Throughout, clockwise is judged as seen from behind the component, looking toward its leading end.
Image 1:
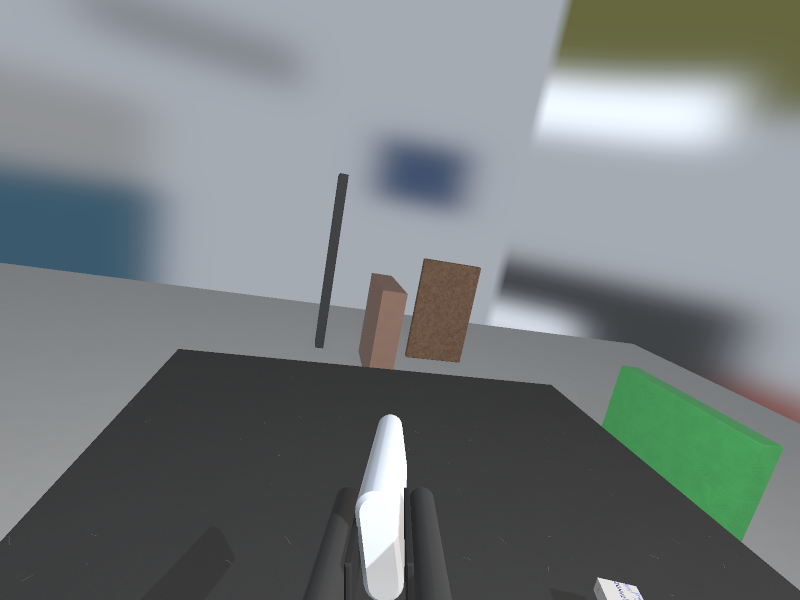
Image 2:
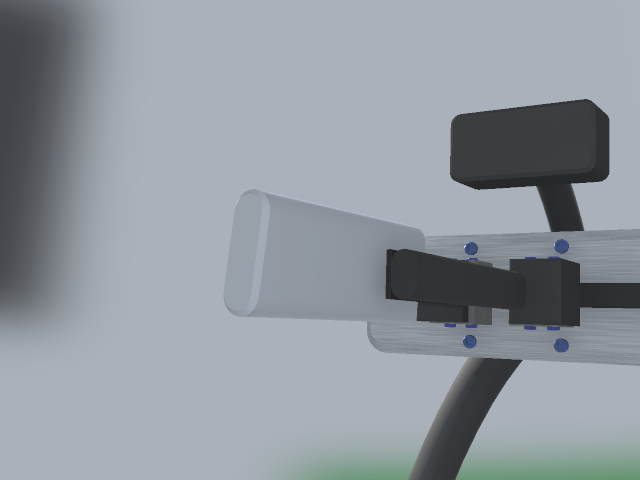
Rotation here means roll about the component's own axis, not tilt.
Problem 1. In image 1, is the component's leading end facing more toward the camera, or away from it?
Away

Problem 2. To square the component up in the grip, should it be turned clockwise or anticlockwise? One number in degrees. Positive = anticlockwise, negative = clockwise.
-7

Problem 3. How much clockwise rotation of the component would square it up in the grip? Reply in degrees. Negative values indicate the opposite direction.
7
